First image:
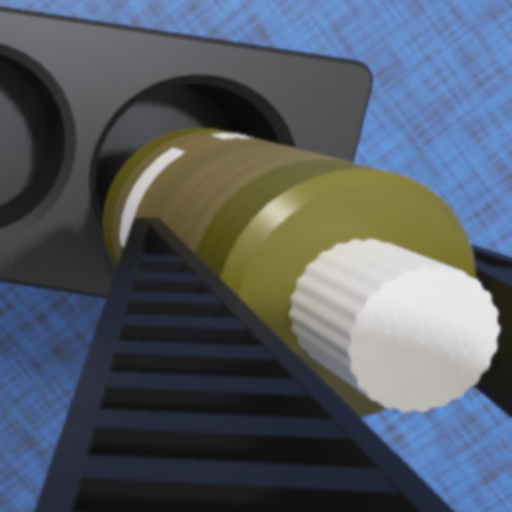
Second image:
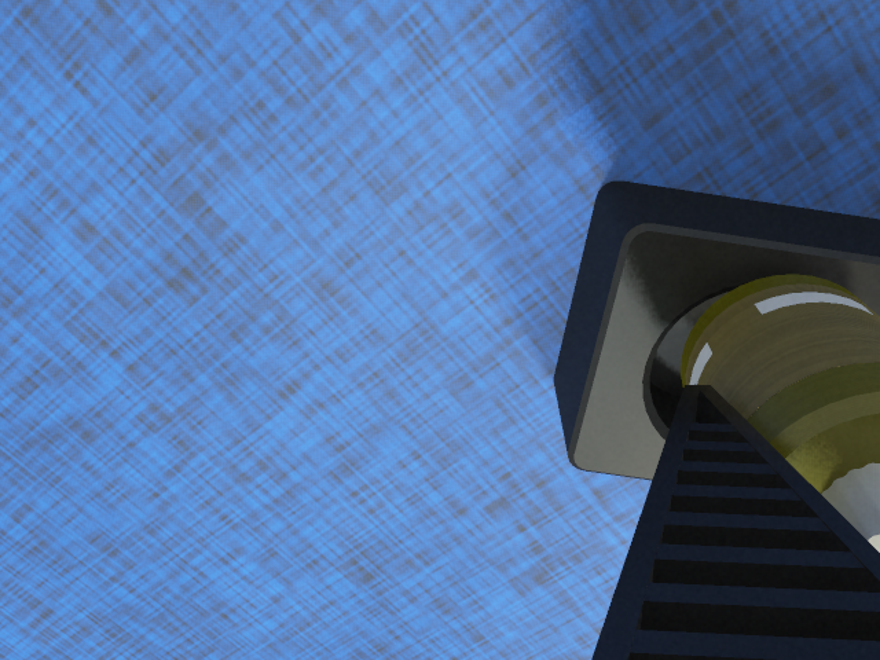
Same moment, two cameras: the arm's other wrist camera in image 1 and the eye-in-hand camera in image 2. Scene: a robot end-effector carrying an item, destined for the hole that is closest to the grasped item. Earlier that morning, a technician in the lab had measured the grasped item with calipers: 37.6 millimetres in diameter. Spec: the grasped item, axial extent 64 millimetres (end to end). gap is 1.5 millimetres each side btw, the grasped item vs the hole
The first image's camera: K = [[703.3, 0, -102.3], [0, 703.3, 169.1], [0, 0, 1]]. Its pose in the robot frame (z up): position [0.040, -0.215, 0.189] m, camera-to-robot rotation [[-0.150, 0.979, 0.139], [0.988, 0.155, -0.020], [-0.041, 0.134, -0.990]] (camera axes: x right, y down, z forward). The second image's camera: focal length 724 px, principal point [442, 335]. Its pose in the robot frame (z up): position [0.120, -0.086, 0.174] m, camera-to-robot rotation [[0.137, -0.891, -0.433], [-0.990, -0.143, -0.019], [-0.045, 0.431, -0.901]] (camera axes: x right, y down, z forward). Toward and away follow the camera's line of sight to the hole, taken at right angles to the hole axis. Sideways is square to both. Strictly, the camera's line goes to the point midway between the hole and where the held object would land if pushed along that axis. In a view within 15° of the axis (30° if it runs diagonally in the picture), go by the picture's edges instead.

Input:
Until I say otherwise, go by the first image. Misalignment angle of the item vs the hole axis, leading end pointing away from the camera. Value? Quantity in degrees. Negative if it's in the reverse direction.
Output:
-5
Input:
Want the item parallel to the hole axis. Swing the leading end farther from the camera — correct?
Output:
yes
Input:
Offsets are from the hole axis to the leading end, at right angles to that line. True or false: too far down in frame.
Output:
True
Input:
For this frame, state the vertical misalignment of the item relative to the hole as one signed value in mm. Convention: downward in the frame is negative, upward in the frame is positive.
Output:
-8 mm
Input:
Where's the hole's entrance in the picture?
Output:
[193, 178]
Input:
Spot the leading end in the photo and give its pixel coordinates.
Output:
[187, 215]
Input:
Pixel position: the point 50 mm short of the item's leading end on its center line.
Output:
[347, 300]
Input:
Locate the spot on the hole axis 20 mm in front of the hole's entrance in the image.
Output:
[232, 193]
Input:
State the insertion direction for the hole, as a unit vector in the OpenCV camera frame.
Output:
[0.04, -0.13, 0.99]
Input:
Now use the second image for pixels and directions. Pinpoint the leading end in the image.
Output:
[775, 359]
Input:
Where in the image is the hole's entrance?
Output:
[748, 379]
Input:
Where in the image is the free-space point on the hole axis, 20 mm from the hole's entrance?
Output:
[784, 430]
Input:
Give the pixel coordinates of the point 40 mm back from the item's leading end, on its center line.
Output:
[851, 470]
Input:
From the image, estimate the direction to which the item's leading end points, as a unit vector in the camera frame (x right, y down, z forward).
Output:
[0.13, -0.39, 0.91]
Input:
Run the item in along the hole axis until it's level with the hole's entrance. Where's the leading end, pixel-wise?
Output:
[766, 348]
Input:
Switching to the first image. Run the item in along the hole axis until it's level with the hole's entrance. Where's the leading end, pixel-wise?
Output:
[179, 210]
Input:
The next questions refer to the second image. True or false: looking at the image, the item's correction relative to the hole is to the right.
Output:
False
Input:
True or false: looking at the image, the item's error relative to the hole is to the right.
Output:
True
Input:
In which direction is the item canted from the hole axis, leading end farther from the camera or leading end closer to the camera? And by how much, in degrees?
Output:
farther, 5 degrees
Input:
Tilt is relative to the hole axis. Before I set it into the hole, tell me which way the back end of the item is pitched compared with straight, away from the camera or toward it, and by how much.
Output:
Toward the camera by 5°
